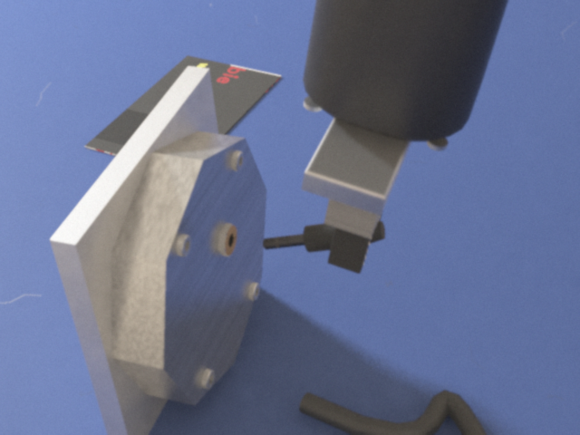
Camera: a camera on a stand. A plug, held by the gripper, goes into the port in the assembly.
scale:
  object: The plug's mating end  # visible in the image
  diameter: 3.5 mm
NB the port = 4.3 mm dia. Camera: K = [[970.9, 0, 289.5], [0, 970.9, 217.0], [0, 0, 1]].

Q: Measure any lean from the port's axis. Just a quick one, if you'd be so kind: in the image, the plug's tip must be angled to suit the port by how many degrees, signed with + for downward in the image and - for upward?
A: -15°
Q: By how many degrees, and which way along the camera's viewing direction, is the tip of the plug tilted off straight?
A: 4° away from the camera
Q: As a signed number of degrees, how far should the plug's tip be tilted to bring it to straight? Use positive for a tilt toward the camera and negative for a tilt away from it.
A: +4°
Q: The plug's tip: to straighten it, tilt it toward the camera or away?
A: Toward, by 4°.
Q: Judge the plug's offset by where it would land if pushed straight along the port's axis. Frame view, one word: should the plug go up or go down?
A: down
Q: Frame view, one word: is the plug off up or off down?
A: up
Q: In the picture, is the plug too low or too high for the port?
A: It's too high in the picture.
